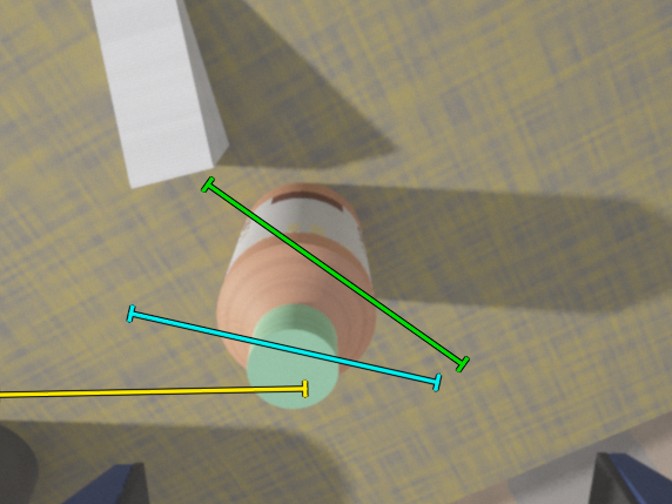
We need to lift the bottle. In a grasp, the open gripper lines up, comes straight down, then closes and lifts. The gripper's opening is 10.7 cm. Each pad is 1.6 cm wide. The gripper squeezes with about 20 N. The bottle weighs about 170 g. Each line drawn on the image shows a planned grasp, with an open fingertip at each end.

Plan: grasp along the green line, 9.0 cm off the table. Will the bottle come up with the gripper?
No.
